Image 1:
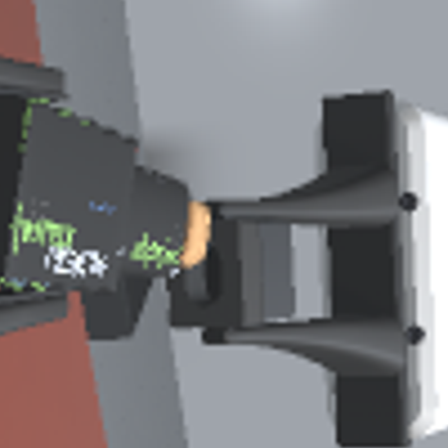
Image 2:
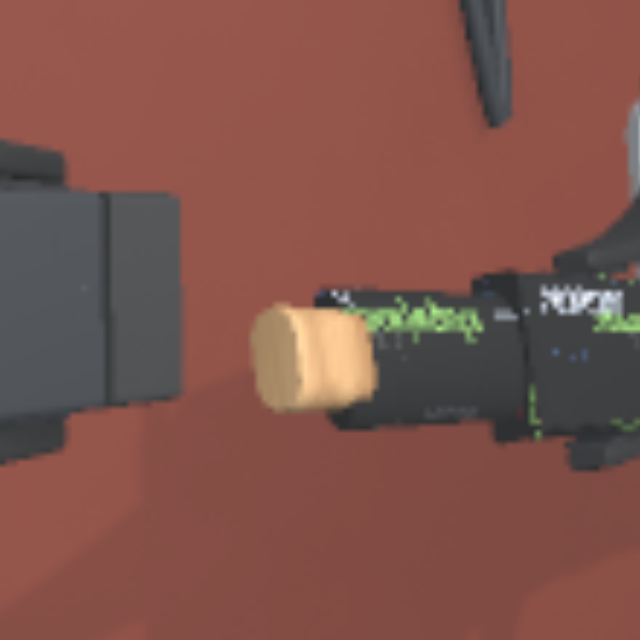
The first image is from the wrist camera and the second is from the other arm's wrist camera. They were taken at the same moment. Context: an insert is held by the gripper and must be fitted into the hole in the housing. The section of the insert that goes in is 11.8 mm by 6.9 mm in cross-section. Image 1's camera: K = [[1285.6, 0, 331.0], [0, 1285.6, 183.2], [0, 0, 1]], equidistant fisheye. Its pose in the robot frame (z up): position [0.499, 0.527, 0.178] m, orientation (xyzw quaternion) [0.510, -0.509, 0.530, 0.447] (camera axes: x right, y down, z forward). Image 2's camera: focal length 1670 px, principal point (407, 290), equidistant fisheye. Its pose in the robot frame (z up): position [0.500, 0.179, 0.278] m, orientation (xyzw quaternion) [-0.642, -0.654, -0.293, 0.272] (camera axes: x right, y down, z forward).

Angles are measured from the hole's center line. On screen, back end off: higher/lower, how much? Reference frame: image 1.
Higher, 3°
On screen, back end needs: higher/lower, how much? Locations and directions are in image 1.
Lower, 3°
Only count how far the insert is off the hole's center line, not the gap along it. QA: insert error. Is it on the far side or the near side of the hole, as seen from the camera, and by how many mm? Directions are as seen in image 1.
Near side, 5.6 mm
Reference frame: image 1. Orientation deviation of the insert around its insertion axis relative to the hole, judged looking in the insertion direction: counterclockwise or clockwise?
clockwise
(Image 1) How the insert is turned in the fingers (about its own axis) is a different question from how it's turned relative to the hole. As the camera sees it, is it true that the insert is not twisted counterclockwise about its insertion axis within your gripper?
Yes
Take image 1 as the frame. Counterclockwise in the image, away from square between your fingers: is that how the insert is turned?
No
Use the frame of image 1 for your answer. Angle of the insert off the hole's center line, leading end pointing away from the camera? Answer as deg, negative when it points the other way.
7
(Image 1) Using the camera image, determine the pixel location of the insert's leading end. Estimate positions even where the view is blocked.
(189, 233)
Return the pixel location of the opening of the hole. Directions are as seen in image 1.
(203, 274)
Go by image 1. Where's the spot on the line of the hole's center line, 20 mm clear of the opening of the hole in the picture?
(161, 277)
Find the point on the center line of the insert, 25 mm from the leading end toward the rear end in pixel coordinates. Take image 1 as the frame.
(147, 223)
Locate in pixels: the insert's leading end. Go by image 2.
(275, 359)
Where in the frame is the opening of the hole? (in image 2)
(120, 296)
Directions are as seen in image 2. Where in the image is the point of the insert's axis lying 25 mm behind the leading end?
(410, 358)
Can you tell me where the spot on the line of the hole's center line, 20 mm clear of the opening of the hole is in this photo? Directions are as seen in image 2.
(233, 291)
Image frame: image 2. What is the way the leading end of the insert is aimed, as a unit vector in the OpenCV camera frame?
[-0.59, -0.03, -0.81]
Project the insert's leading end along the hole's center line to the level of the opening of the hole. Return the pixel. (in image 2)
(166, 371)
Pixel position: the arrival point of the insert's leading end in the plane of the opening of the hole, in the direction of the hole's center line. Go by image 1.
(229, 233)
